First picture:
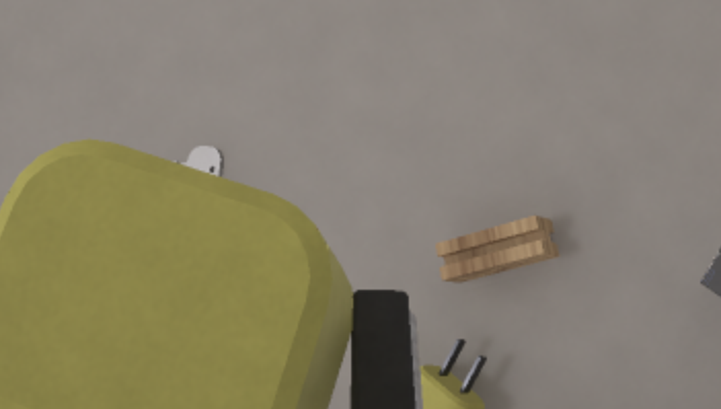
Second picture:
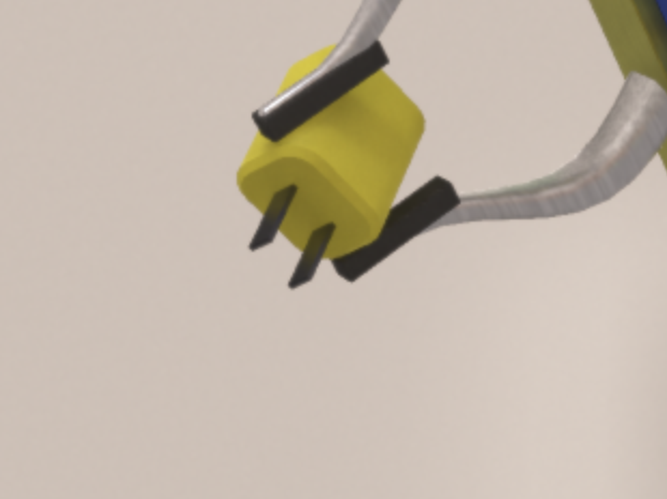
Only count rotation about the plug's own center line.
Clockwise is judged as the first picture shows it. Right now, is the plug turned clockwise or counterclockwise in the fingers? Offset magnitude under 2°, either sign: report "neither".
Clockwise

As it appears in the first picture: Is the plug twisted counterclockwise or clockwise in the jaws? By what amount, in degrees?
17° clockwise

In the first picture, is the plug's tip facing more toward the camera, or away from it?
Away

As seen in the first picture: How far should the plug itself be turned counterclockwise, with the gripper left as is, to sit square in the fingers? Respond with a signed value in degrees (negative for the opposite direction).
17
